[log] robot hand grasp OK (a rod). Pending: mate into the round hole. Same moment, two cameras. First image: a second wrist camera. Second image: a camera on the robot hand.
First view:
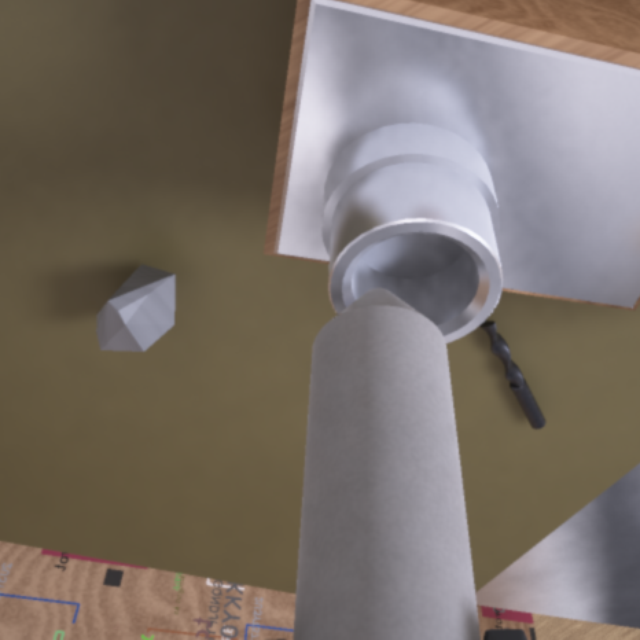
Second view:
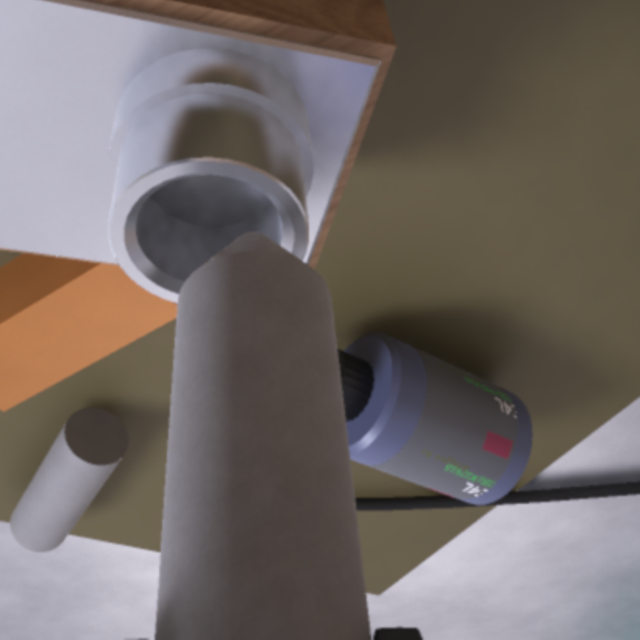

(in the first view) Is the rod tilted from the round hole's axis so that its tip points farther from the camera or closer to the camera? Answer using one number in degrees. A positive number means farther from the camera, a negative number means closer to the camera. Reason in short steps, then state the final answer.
If it were straight, the rod would be seen about 43° from end-on
It's seen about 43° from end-on
Its back end leans 43 - 43 = 0°
So: 0
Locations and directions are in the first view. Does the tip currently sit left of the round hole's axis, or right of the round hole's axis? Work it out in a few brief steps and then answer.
Tip at (378, 299), round hole at (416, 290)
Gap along the axis ≈ 1.8 mm
Pushed straight in, it lands at (378, 292)
Its miss has a component of 38.0 px left
Scale that way ≈ 5.15 px/mm
Offset = 38.0 / 5.15 = 7.4 mm
So: Left
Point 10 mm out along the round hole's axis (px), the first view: (419, 327)
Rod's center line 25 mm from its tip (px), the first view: (380, 401)
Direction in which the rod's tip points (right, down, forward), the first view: [-0.05, -0.69, 0.72]
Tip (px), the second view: (253, 244)
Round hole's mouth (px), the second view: (209, 240)
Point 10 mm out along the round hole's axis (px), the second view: (208, 282)
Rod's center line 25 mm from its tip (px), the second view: (256, 360)
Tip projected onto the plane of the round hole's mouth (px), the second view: (253, 237)
